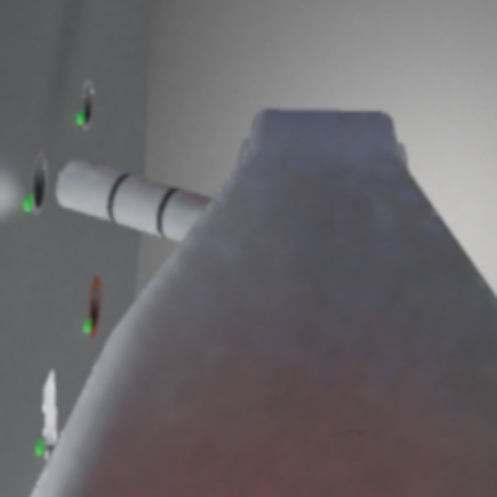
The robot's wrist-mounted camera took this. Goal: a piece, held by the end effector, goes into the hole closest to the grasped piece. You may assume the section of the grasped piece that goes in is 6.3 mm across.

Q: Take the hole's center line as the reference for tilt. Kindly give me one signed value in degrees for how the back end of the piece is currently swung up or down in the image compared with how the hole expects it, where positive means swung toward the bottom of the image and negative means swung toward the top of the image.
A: +13°
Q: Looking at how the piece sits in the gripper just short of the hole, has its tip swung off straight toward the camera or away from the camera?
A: Its tip has swung 22° away from the camera.
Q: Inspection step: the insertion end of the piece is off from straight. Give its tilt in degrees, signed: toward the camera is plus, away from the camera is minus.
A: -22°
